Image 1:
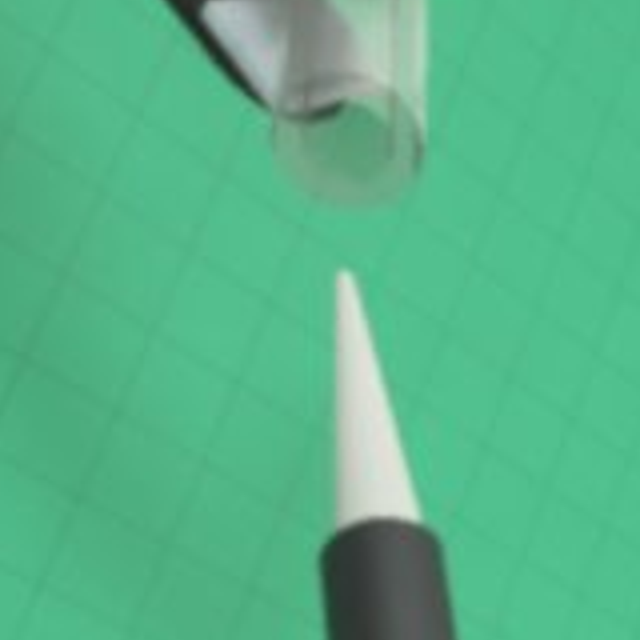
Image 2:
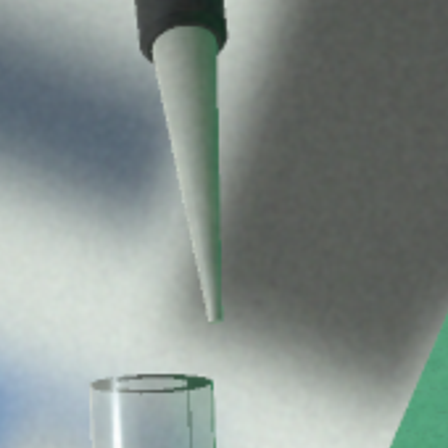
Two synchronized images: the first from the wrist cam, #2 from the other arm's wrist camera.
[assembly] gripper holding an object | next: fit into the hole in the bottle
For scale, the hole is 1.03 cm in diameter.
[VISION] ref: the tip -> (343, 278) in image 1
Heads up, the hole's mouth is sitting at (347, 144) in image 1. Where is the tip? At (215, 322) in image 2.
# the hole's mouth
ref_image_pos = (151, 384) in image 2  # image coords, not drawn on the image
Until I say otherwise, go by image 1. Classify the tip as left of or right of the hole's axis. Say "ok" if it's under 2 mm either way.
ok

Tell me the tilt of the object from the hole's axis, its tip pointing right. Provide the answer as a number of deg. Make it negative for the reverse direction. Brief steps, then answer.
Tip at (343, 278)
30 mm back along its center line: (370, 476)
If it were straight, that would be at (331, 479)
The difference has a component of 38.4 px right
At about 9.7 px/mm, that's 38.4 / 9.7 = 4.0 mm
Its rear end leans asin(4.0 / 30) = 8° that way, so its tip points left
So: -8

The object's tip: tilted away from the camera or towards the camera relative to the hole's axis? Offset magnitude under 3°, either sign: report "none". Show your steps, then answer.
Tip at (343, 278)
30 mm back along its center line: (370, 476)
If it were straight, that would be at (331, 479)
The difference has a component of 4.4 px towards the camera
At about 6.56 px/mm, that's 4.4 / 6.56 = 0.7 mm
Its rear end leans asin(0.7 / 30) = 1° that way, so its tip points away from the camera
So: none

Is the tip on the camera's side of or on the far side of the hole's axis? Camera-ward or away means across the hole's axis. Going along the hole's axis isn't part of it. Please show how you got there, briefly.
Image 1: tip at (343, 278), hole at (347, 144)
Image 2: tip at (215, 322), hole at (151, 384)
Let g be the gap along the axis, d the offset away from image 1's camera, and s the offset to the right in image 1
s ≈ 0.6 mm
In image 1 it looks 13.8 mm out along the axis: 0.58 g + 0.81 d = 13.8
In image 2 it looks 8.3 mm out along the axis: 0.99 g - 0.06 d - 0.14 s = 8.3
Solving: g = 9.1 mm, d = 10.5 mm
So: far side
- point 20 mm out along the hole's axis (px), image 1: (339, 269)
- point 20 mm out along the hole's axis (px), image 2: (145, 233)
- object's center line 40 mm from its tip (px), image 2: (184, 46)
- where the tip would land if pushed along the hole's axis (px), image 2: (217, 387)
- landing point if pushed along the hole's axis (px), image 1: (347, 225)

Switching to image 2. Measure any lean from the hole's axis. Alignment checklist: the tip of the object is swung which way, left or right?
right

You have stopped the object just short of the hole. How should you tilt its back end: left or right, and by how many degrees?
Right, 4°

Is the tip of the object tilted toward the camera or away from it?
toward

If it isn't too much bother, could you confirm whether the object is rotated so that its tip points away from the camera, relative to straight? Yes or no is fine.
No
